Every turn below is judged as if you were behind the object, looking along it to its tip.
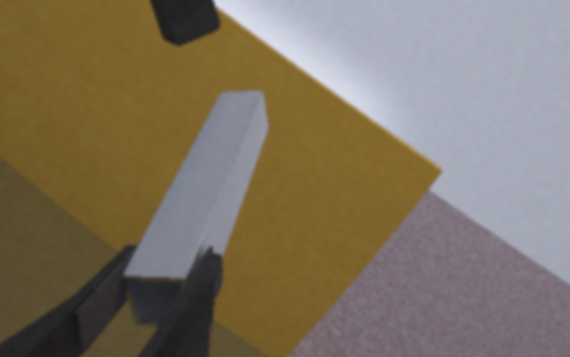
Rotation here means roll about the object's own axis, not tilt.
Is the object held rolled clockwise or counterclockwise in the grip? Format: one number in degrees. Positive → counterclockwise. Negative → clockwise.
+5

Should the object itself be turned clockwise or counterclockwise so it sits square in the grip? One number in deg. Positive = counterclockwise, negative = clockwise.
-5
